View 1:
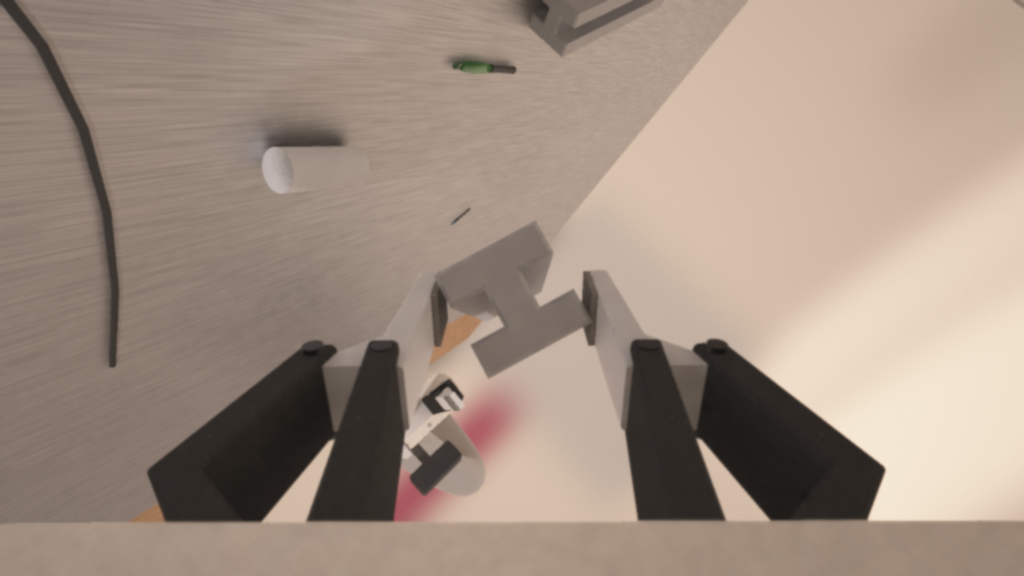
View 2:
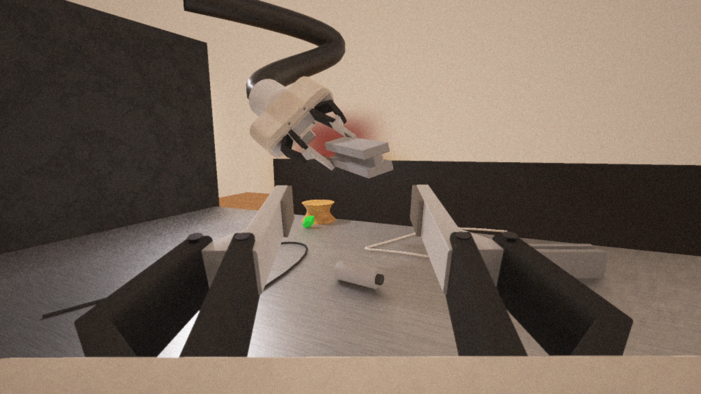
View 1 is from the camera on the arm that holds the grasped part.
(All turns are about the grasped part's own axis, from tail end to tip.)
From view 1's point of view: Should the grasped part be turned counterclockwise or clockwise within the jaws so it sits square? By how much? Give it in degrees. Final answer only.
clockwise, 28°

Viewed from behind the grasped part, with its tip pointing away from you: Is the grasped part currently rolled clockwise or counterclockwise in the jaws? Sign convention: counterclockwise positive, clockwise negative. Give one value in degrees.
28

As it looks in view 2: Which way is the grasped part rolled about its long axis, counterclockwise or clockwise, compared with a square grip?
clockwise

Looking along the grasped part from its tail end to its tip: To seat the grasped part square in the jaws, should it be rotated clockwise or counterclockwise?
clockwise
